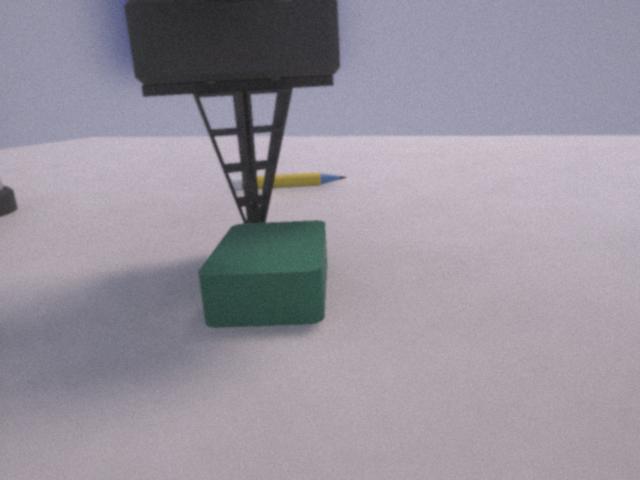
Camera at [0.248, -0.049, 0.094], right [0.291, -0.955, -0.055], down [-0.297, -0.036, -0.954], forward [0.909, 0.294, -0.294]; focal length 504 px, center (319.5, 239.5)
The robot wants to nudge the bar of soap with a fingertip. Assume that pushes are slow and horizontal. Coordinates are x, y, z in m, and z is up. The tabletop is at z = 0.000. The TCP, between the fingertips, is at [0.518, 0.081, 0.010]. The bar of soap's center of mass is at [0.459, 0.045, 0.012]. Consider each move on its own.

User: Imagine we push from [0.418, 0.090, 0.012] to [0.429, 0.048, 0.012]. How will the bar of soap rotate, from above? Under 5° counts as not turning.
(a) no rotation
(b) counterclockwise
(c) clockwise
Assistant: b

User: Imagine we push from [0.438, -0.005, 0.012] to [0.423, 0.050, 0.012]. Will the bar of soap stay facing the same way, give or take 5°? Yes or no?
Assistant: No

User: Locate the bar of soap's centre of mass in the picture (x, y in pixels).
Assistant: [272, 266]

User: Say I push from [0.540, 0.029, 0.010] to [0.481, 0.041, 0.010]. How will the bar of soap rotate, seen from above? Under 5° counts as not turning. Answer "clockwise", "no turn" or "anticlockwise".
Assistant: no turn
